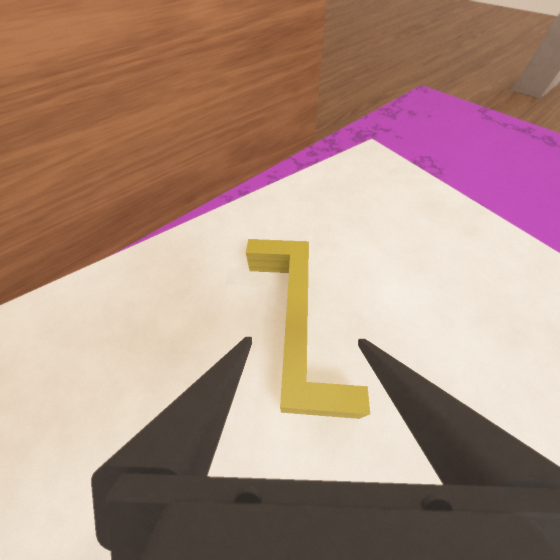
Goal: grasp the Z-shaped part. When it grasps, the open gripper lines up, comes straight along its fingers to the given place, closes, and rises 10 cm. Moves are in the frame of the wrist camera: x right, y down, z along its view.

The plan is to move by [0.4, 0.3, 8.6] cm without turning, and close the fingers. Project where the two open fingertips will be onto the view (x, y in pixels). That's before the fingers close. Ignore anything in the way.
[266, 322] and [334, 323]

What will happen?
It's held firmly, and lifts cleanly.
